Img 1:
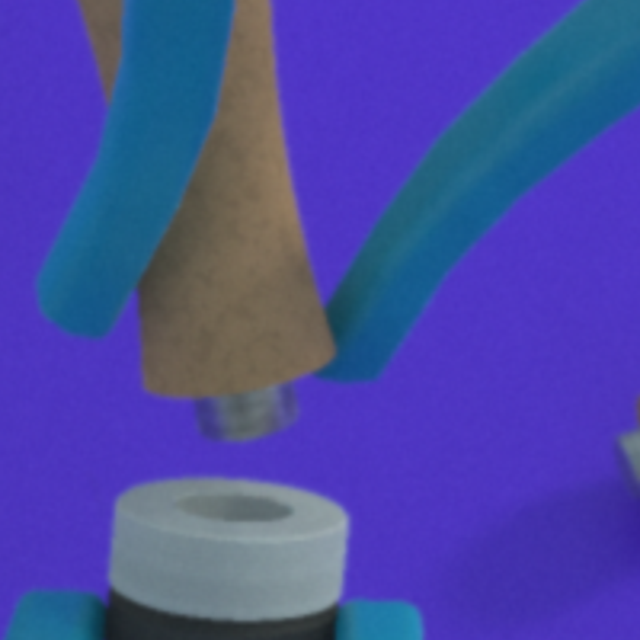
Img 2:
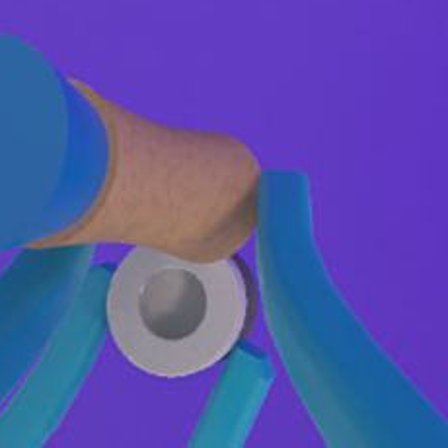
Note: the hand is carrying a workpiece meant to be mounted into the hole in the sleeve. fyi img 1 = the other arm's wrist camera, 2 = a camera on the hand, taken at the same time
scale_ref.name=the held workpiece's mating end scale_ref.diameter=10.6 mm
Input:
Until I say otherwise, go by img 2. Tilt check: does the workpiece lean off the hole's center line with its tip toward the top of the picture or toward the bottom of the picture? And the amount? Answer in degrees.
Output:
1° down

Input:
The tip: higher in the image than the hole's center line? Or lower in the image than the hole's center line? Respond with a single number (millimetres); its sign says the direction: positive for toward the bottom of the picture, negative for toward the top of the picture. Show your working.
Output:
Tip at (222, 199), hole at (172, 303)
Gap along the axis ≈ 4.1 mm
Pushed straight in, it lands at (226, 201)
Its miss has a component of 101.3 px toward the top of the picture
Scale that way ≈ 6.45 px/mm
Offset = 101.3 / 6.45 = 15.7 mm
=> -15.7

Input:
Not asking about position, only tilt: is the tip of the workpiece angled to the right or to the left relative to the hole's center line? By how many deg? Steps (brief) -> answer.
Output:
Tip at (222, 199)
50 mm back along its center line: (44, 160)
If it were straight, that would be at (151, 166)
The difference has a component of 111.7 px to the left
At about 8.29 px/mm, that's 111.7 / 8.29 = 13.5 mm
Its tail end leans asin(13.5 / 50) = 16° that way, so its tip points to the right
=> 16° right
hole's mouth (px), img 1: (233, 505)
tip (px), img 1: (249, 425)
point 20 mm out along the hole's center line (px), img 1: (253, 295)
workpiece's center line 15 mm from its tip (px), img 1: (225, 286)
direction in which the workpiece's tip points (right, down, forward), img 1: [0.14, 0.97, 0.18]
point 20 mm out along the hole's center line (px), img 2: (143, 305)
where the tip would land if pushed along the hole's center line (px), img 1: (245, 464)

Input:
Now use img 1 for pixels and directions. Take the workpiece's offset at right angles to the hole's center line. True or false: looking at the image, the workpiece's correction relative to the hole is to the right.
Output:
False

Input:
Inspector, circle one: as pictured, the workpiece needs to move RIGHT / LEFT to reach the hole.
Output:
Left
